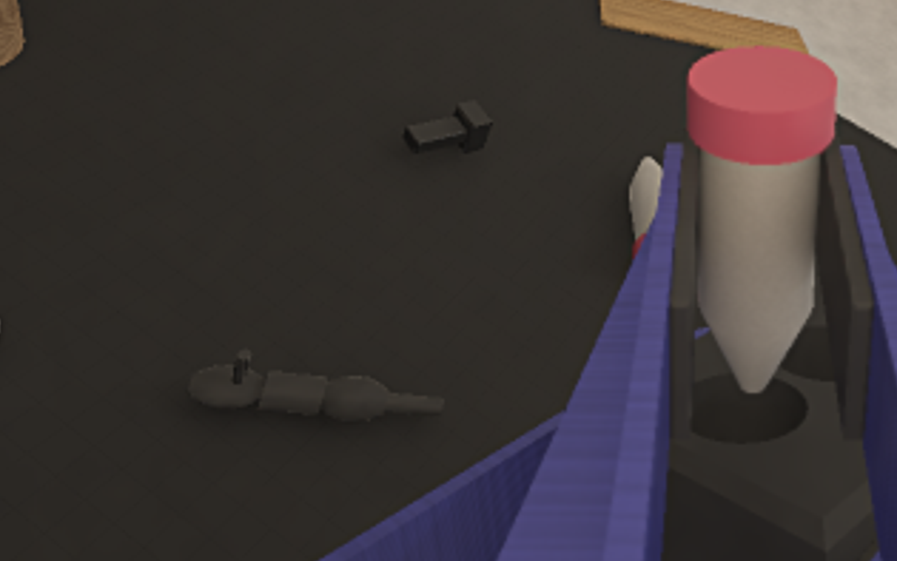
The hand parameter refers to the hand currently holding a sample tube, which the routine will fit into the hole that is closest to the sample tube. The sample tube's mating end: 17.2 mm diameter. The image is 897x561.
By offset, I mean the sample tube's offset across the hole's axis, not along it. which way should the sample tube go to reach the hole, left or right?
left
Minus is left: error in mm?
1.7 mm
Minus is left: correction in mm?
-1.7 mm
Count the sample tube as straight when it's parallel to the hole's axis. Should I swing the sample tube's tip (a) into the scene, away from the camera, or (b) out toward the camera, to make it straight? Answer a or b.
b
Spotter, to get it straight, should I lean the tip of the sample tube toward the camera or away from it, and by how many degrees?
Toward the camera, 16°
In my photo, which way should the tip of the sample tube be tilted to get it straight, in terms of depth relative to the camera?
Toward the camera
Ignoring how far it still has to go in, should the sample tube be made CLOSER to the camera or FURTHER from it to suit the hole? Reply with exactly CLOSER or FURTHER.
CLOSER
